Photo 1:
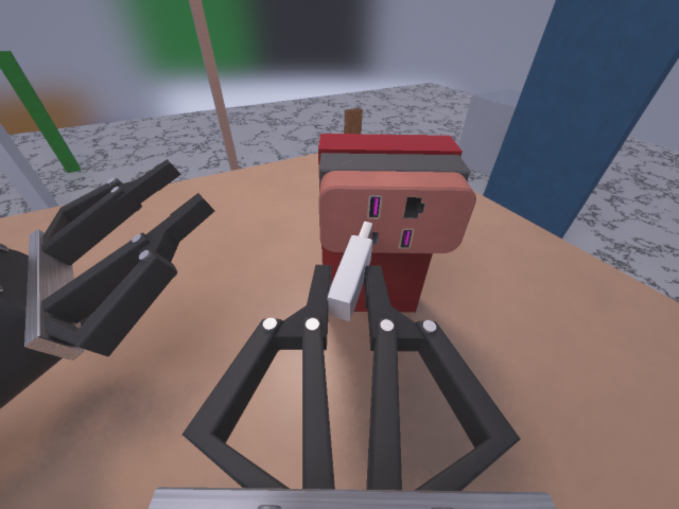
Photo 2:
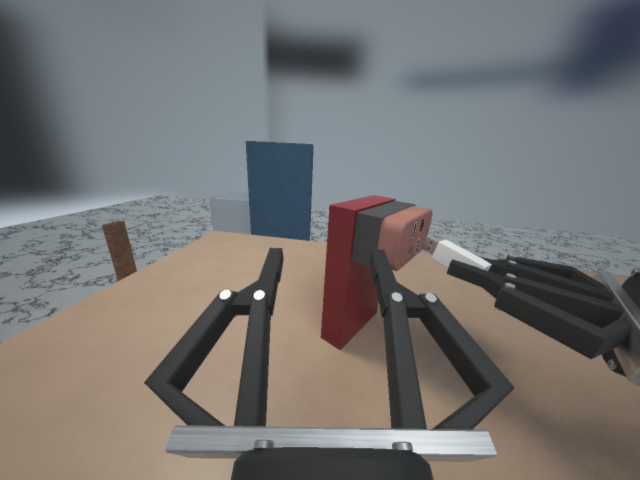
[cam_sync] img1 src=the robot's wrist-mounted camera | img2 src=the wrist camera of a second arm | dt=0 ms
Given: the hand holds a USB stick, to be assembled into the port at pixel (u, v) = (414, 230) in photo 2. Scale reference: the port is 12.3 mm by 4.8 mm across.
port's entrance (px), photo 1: (374, 207)
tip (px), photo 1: (367, 230)
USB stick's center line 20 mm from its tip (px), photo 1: (356, 260)
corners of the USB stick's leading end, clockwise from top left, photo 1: (364, 221), (373, 222), (371, 239), (363, 237)
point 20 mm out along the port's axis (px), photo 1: (377, 230)
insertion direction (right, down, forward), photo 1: [0.01, -0.66, 0.76]
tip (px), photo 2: (425, 241)
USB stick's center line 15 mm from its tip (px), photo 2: (442, 251)
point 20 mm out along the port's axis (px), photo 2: (439, 236)
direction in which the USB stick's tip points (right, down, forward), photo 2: [-0.52, -0.48, 0.70]
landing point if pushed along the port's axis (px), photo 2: (411, 238)
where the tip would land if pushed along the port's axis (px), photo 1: (366, 217)
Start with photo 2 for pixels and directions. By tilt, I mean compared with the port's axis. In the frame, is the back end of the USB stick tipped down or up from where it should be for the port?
down
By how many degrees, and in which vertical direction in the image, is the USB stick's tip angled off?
15° up
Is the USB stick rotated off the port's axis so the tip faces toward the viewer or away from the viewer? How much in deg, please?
14° away
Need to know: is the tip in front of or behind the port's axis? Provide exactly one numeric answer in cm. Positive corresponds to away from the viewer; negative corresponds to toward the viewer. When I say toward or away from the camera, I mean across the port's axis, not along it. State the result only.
-0.16
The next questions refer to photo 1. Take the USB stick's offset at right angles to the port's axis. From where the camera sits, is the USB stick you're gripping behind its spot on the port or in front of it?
Behind
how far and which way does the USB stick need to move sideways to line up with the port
4.7 mm right
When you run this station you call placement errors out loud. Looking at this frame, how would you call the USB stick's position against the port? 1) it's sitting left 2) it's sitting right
1
